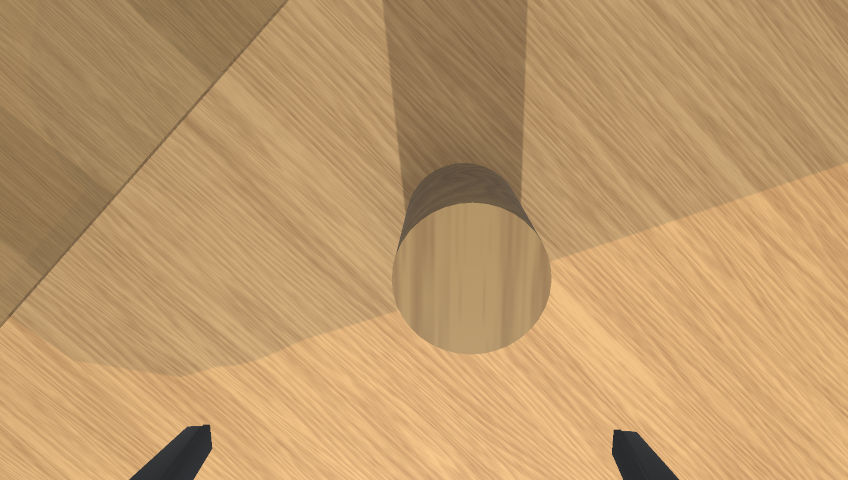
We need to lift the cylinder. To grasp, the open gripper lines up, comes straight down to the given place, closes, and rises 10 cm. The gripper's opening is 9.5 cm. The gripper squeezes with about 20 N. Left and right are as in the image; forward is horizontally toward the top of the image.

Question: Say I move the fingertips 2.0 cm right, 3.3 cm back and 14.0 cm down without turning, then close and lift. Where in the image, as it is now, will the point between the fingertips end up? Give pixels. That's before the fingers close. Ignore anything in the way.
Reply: (469, 335)

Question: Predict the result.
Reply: It slips out as the fingers close.
